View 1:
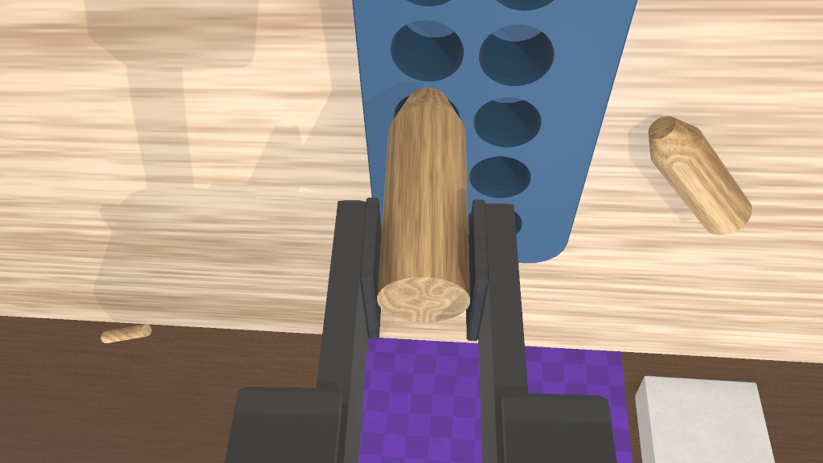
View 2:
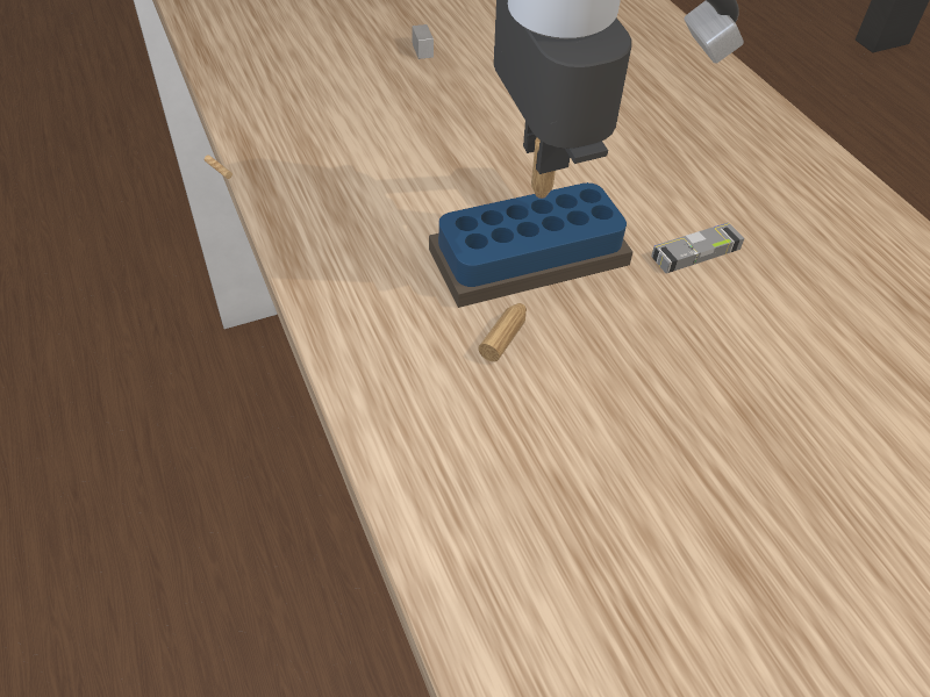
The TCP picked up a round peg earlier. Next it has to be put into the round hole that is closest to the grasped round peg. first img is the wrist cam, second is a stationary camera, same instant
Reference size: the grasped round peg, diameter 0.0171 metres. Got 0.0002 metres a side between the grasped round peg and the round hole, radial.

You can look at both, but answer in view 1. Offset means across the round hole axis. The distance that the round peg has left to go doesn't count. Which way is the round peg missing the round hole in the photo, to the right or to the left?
It's missing it to the right.
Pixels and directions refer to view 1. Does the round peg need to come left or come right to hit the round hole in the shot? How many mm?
Left, 2 mm
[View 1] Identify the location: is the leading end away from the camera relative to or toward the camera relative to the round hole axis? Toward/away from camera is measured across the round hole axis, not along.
Away
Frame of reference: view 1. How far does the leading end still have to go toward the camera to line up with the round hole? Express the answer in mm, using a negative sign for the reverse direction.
3
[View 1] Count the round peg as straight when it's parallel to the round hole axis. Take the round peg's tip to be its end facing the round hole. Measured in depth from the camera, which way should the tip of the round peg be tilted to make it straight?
Away from the camera
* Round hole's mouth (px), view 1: (427, 52)
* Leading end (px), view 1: (427, 101)
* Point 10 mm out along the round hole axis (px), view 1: (423, 79)
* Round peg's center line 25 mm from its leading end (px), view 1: (425, 187)
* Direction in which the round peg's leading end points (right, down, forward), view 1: [0.03, -0.82, 0.57]
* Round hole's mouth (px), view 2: (542, 206)
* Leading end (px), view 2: (541, 194)
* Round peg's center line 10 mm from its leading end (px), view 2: (542, 184)
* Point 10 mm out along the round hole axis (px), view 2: (543, 196)
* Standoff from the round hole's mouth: 14 mm
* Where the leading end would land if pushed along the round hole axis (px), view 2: (539, 208)
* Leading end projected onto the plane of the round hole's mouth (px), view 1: (432, 62)
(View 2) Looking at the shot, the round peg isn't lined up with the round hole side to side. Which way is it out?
Left
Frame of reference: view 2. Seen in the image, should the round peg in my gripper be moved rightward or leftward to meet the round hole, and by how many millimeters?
Rightward, 2 mm
